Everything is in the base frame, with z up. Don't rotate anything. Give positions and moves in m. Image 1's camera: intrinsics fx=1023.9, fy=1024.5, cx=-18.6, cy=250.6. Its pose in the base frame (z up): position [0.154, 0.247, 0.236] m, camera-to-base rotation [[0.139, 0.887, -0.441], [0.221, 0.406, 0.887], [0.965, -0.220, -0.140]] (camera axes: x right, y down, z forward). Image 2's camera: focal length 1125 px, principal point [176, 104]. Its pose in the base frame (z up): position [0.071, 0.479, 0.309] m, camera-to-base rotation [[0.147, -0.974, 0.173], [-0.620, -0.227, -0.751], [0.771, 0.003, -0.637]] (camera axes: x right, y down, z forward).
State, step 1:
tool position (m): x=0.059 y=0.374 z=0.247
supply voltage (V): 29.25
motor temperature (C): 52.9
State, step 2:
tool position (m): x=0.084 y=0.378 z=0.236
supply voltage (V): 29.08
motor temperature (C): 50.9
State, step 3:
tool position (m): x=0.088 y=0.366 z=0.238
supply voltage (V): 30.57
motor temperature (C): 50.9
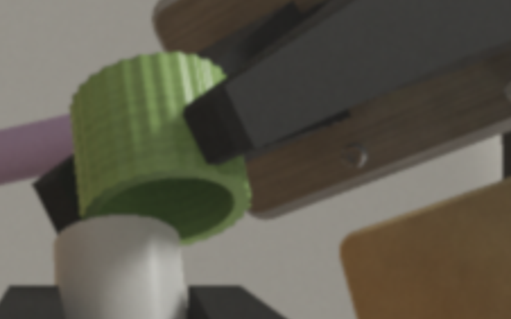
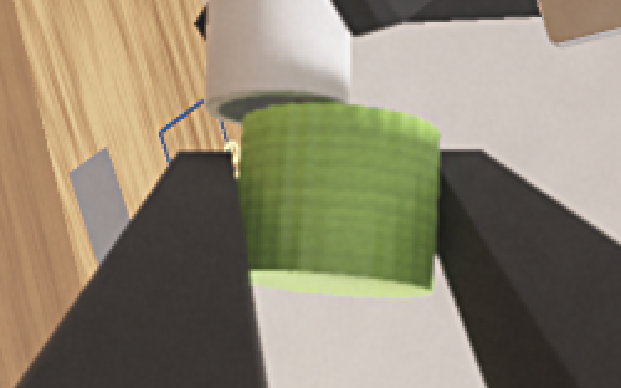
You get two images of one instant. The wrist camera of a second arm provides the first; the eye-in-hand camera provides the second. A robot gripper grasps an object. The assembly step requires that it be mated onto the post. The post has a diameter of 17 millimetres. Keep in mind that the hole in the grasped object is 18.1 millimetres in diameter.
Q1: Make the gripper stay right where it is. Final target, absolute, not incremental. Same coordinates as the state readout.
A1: x=0.088 y=0.366 z=0.238
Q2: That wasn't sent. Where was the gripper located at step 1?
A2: x=0.059 y=0.374 z=0.247
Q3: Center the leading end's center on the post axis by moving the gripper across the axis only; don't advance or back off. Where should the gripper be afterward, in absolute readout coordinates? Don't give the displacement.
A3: x=0.087 y=0.369 z=0.231
